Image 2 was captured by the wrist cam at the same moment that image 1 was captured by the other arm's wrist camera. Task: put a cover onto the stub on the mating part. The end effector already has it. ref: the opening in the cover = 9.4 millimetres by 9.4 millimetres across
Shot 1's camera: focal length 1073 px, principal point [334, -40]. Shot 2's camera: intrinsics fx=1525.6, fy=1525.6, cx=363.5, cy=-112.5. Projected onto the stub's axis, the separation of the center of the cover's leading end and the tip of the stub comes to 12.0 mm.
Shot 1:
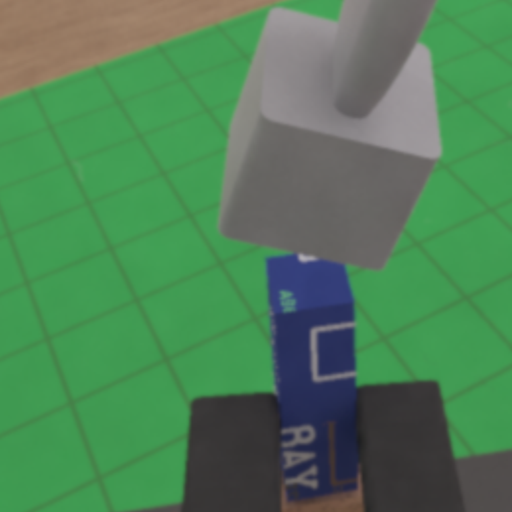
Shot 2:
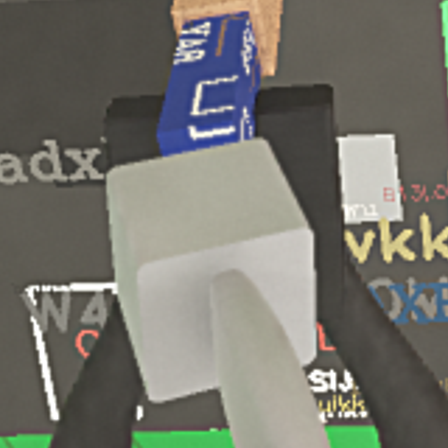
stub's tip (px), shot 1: [308, 279]
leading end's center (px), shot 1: [304, 192]
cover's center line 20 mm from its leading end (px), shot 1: [363, 48]
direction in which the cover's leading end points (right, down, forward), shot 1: [-0.30, 0.80, 0.52]
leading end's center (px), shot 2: [191, 217]
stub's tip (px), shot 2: [202, 160]
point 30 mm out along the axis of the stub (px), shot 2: [173, 318]
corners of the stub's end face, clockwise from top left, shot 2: [156, 133], [231, 120], [247, 186], [173, 199]
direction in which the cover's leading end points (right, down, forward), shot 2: [-0.33, -0.41, 0.85]
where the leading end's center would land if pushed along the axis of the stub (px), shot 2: [201, 160]
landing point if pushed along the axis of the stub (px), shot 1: [308, 279]

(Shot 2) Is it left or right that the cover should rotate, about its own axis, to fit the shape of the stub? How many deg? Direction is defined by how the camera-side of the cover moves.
left, 9 deg

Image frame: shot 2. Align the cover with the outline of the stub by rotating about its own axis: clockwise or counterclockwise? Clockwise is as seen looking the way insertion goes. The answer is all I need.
counterclockwise

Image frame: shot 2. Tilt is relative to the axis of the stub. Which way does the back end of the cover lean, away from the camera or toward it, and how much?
Away from the camera, 2 degrees.

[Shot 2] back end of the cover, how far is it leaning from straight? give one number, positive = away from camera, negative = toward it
+2°
